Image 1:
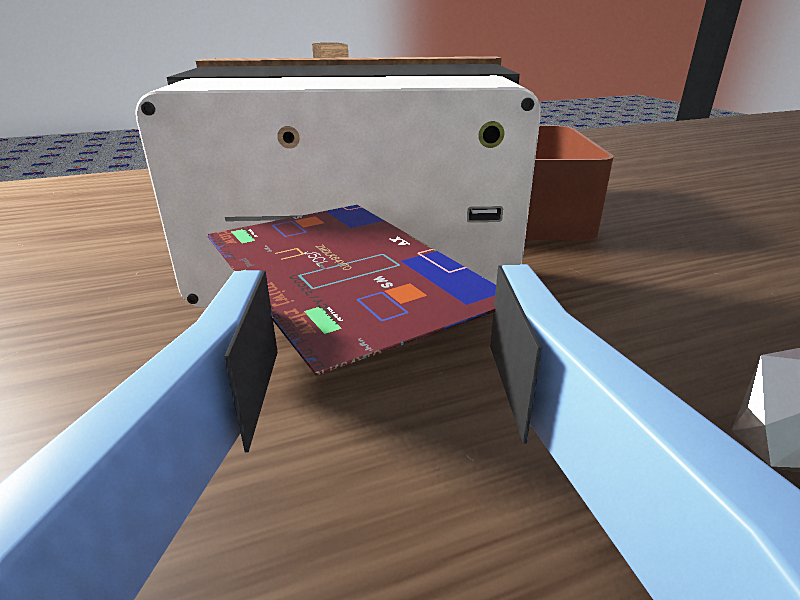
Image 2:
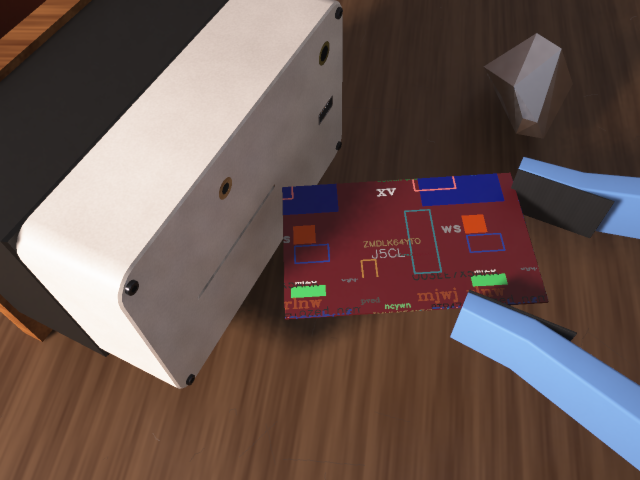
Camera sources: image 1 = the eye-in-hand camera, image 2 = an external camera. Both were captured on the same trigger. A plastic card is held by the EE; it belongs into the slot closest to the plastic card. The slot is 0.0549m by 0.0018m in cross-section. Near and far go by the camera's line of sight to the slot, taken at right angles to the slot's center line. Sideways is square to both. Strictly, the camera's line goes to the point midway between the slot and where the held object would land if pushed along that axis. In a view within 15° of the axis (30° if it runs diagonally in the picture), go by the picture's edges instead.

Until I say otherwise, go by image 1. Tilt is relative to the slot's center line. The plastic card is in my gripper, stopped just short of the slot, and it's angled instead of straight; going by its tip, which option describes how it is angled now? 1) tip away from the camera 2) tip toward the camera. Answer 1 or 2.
1

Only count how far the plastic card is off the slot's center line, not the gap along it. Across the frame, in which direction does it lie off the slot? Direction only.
left

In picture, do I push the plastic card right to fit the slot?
Yes

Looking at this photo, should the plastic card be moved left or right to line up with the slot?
It should be moved right.

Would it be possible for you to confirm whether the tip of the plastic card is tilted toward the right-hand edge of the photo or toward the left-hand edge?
It is tilted toward the left-hand edge.

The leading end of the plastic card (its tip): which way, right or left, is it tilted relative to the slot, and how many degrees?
Left, 26°

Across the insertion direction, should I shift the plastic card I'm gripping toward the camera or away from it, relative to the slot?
I should shift it away from the camera.

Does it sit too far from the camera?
No.
